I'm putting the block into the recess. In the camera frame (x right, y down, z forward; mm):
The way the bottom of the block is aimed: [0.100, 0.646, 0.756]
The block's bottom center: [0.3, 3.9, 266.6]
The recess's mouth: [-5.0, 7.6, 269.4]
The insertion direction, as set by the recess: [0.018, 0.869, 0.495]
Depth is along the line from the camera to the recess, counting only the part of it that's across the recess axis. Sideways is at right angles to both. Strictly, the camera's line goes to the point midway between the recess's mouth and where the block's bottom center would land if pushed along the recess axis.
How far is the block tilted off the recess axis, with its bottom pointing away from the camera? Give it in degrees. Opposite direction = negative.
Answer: 20
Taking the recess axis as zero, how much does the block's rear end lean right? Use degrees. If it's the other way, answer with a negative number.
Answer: -5
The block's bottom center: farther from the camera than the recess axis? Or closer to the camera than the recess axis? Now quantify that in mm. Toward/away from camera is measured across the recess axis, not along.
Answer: closer, 0.7 mm
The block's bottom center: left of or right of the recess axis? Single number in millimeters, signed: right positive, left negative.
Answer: 5.3
